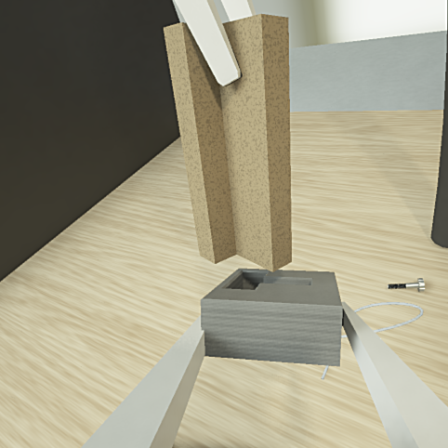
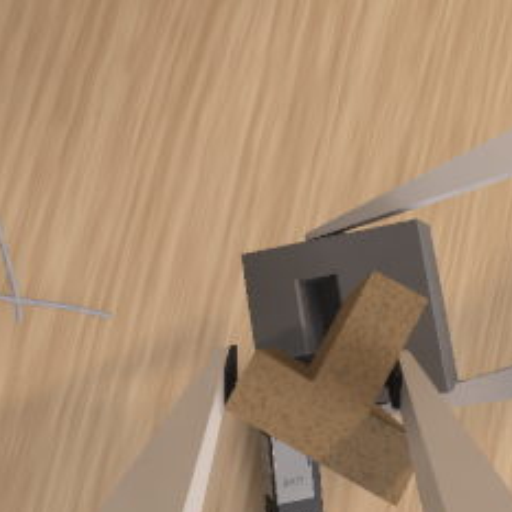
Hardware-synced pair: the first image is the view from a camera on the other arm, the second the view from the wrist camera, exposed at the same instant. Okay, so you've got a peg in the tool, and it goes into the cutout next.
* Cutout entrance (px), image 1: (272, 279)
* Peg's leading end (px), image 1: (254, 254)
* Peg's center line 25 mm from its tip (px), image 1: (251, 209)
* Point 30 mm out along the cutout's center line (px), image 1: (272, 225)
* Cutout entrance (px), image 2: (325, 335)
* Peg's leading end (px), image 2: (335, 358)
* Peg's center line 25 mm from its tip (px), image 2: (339, 360)
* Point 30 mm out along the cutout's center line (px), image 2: (298, 338)
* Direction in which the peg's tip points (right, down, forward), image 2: [-0.01, 0.15, 0.99]
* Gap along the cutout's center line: 15.3 mm
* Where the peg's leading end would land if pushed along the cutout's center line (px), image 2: (347, 355)
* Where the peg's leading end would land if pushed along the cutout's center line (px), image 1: (254, 282)
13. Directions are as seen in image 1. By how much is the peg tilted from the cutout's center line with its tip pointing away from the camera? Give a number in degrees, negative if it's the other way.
18
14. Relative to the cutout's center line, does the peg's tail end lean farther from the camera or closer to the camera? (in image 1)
Closer
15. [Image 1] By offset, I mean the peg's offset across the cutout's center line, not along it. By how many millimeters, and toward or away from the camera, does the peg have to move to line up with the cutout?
5.6 mm away from the camera.
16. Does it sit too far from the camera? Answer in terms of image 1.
No.
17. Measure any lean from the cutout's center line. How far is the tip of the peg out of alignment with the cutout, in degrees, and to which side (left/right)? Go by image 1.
3 degrees, right
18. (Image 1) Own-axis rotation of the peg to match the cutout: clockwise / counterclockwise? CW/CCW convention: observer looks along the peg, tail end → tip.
Counterclockwise
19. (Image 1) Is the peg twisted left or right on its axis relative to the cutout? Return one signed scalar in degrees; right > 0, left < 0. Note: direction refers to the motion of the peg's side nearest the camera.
-38
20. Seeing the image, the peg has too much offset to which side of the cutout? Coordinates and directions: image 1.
The left
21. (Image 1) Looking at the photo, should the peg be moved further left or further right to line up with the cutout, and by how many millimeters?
Further right, 9.6 mm
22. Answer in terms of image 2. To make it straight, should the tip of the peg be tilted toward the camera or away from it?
The tip should be tilted 19° toward the camera.
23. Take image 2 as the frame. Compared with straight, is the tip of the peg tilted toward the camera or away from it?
The tip is tilted 19° away from the camera.
